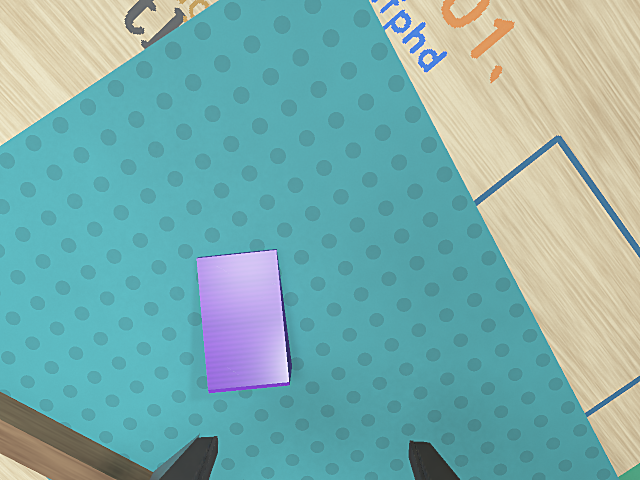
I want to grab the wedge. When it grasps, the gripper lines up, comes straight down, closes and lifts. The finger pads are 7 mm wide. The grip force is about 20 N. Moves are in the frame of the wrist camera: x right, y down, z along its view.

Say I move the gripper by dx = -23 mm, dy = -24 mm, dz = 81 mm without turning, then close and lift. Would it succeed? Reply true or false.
false

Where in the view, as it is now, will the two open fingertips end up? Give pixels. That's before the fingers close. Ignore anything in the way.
(211, 326) and (334, 329)
